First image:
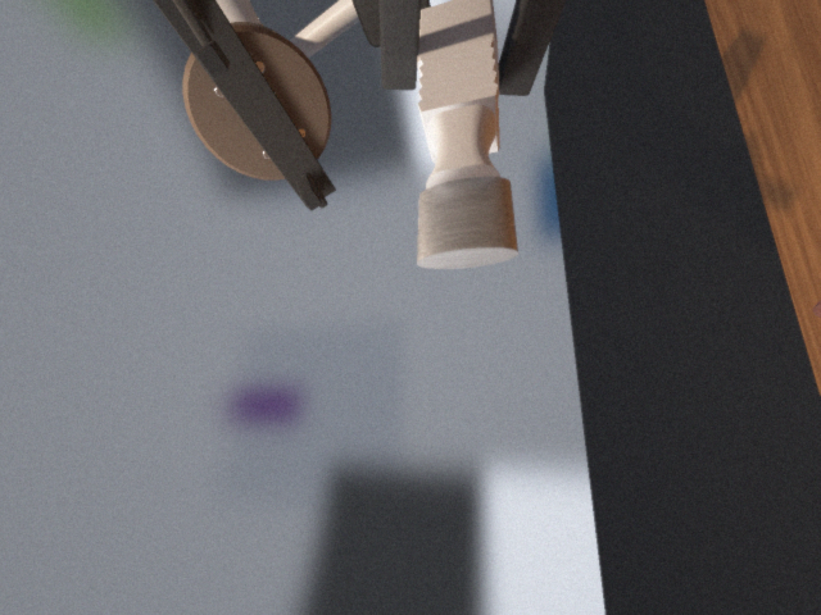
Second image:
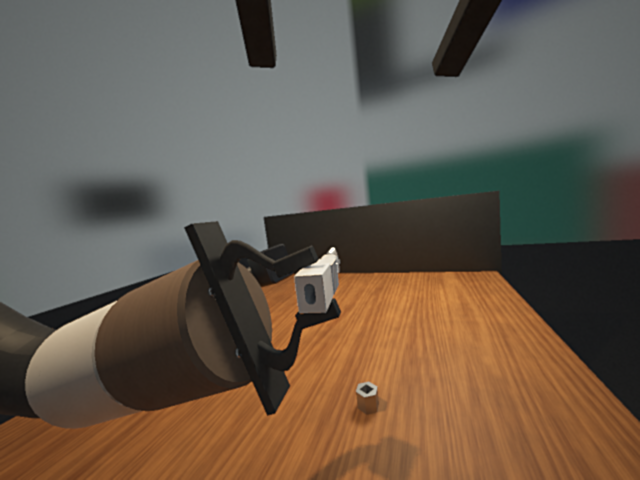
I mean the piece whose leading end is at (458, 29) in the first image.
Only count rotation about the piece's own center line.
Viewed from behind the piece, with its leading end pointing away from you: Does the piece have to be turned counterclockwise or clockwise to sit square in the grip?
clockwise
